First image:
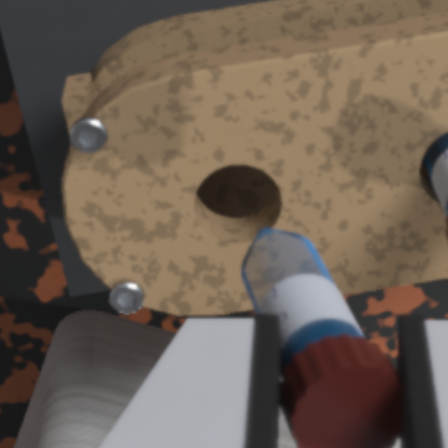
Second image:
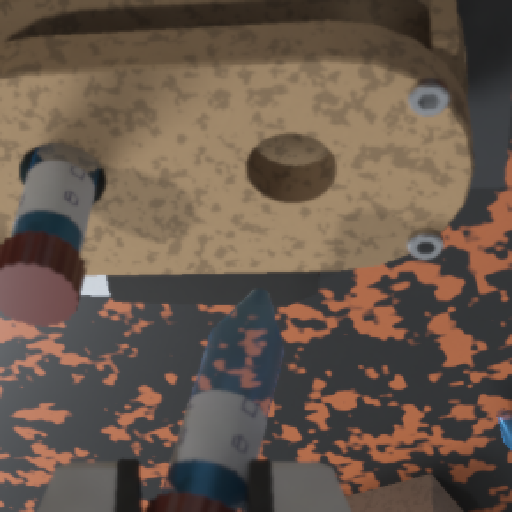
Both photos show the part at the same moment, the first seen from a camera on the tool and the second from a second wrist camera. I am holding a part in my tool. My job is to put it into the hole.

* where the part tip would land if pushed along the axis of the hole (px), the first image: [257, 171]
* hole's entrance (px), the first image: [238, 204]
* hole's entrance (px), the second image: [291, 169]
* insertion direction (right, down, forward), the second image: [0.10, -0.76, 0.64]
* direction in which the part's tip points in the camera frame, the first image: [-0.22, -0.42, 0.88]
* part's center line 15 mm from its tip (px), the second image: [231, 398]
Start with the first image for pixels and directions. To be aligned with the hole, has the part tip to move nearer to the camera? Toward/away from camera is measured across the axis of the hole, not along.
no
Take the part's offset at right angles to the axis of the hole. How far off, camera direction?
4.1 mm too close to the camera.
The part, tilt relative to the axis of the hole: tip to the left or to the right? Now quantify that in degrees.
8° left
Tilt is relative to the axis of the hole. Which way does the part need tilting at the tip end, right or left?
Right
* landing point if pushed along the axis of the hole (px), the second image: [269, 194]
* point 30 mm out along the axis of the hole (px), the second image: [277, 361]
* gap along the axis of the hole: 16.7 mm
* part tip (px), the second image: [260, 294]
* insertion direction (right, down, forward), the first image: [-0.08, -0.46, 0.89]
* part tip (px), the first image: [265, 236]
